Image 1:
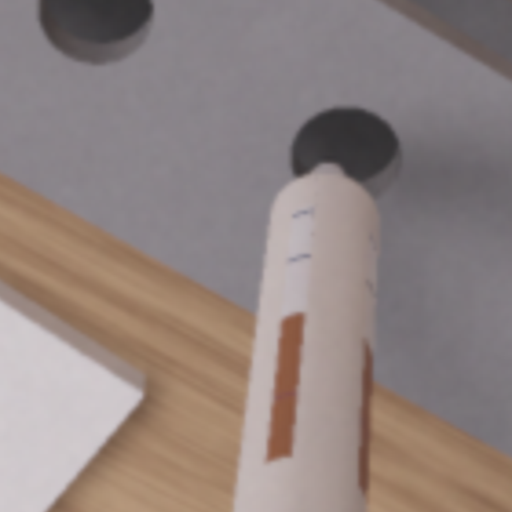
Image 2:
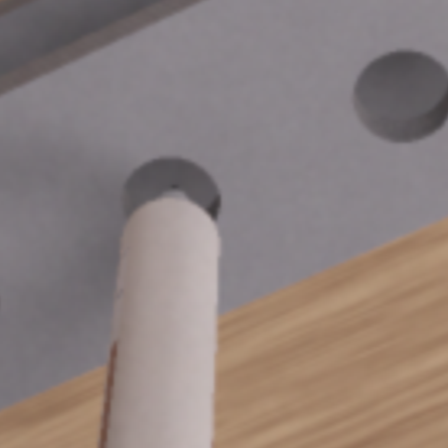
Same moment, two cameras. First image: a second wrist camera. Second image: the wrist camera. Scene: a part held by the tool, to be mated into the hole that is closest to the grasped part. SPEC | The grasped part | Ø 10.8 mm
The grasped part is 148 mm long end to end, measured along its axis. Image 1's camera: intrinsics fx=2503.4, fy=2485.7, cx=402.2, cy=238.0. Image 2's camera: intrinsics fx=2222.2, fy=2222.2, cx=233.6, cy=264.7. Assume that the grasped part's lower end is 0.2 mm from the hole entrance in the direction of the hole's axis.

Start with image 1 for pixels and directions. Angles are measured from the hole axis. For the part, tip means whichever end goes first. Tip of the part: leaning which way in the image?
Right
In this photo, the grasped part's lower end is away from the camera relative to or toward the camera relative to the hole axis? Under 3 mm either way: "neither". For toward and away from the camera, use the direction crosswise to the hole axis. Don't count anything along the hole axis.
neither
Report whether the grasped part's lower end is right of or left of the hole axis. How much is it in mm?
Left, 1.8 mm
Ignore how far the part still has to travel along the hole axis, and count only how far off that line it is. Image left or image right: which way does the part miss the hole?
Image left
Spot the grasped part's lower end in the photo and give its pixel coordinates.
(329, 162)
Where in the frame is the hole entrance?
(346, 157)
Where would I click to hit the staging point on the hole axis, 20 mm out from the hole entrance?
(348, 240)
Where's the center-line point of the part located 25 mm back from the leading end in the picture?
(320, 272)
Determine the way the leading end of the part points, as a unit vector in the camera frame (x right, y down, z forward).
[0.01, -0.45, 0.89]
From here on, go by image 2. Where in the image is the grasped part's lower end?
(174, 189)
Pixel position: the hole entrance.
(170, 201)
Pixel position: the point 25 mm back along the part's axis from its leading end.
(167, 287)
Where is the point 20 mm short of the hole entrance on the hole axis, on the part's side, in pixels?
(164, 285)
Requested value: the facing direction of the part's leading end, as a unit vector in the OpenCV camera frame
[0.01, -0.45, 0.89]
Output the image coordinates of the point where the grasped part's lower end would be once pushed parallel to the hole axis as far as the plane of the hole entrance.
(174, 188)
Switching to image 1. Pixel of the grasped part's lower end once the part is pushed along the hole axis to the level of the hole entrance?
(329, 161)
